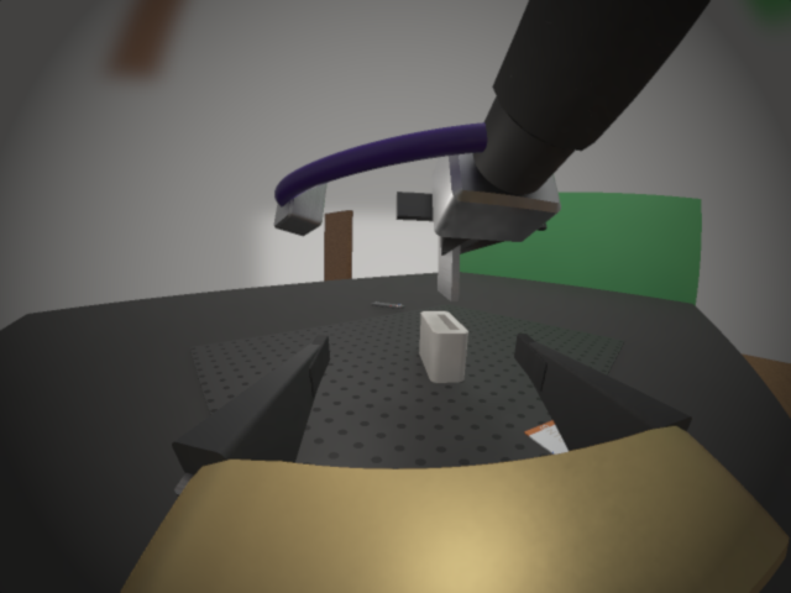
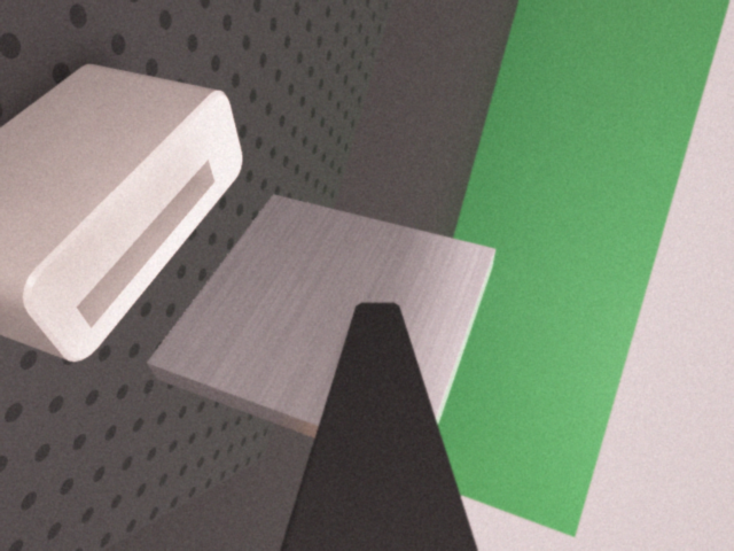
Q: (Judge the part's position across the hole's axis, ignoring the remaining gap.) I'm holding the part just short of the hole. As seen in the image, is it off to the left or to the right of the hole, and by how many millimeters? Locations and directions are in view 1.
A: To the left, 1.5 mm
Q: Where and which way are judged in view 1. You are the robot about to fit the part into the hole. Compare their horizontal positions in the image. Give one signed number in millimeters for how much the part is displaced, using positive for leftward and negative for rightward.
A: +1.5 mm
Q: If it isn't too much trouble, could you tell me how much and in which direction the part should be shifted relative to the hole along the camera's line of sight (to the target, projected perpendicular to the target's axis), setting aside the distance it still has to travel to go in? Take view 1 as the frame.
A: 9.6 mm away from the camera
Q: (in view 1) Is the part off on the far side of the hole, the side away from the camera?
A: No
